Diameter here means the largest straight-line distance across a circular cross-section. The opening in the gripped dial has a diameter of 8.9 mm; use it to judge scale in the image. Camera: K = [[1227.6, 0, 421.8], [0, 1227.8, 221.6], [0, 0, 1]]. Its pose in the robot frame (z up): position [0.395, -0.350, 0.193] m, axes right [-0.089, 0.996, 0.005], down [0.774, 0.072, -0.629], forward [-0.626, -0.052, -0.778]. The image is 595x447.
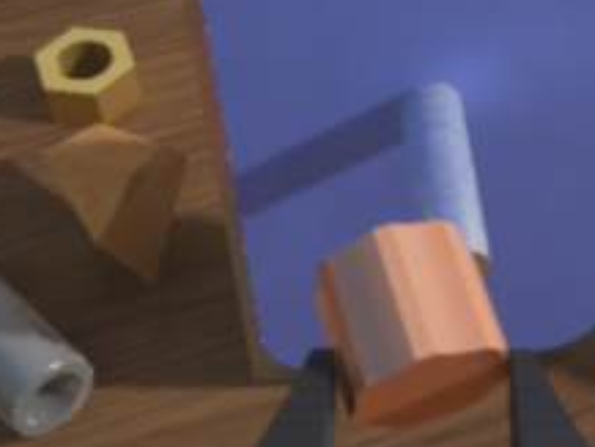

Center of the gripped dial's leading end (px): (389, 263)
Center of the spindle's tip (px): (456, 270)
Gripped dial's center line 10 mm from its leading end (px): (417, 346)
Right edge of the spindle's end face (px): (490, 265)
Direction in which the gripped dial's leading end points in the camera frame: [-0.30, -0.83, 0.48]
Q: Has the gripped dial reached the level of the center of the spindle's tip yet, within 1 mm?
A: No
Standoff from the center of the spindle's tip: 11.4 mm
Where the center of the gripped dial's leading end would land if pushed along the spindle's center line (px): (379, 182)
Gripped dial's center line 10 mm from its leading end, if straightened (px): (399, 342)
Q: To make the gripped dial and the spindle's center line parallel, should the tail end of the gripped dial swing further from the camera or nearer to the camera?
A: Nearer
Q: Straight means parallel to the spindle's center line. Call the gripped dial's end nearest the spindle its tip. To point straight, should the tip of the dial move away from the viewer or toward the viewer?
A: away
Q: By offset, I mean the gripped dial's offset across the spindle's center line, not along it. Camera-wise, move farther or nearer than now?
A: Farther
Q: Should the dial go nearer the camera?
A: No
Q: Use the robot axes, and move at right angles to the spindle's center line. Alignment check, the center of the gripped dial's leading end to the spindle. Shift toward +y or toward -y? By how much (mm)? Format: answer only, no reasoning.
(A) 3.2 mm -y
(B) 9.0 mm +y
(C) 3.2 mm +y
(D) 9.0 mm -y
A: B
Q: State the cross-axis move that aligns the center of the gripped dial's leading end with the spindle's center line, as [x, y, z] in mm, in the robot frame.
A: [-1.8, 9.0, -17.9]
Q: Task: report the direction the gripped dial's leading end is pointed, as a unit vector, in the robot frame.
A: [-0.91, -0.38, 0.15]
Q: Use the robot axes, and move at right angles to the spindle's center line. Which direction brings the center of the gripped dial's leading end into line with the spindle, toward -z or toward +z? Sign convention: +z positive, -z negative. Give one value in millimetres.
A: -17.9
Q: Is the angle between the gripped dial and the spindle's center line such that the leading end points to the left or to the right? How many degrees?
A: Left, 10°
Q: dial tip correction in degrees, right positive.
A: 10
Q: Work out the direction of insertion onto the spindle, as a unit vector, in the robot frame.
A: [-0.98, -0.20, 0.00]
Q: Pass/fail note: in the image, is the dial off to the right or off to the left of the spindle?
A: Off to the left
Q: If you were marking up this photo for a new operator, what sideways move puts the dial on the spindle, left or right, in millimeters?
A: Right, 7.5 mm
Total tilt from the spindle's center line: 14°
